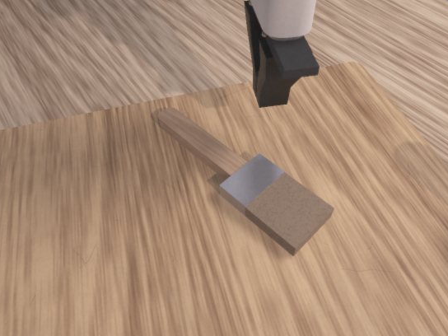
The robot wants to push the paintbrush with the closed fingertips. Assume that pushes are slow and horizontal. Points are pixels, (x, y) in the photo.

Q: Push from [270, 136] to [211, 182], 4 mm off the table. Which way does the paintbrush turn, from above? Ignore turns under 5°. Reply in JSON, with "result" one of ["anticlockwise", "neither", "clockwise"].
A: {"result": "anticlockwise"}
